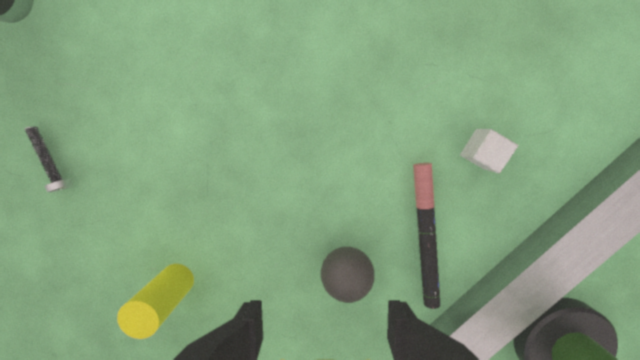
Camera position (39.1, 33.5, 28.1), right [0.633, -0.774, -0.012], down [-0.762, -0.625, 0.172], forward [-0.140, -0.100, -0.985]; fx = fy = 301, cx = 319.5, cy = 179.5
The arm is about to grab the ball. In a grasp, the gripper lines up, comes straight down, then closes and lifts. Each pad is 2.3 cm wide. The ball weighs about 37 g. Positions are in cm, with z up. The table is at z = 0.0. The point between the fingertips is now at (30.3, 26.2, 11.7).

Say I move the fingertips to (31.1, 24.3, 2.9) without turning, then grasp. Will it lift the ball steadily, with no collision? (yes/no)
yes

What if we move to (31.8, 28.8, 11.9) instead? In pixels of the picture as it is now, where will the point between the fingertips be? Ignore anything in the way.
(306, 278)

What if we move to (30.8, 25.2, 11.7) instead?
(343, 323)

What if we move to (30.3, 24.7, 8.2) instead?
(340, 301)

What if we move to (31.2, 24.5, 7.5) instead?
(349, 289)

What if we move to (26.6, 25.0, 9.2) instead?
(304, 344)

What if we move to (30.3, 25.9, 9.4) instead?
(328, 301)

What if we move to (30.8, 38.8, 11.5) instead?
(157, 181)

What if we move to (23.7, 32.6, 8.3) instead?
(197, 302)
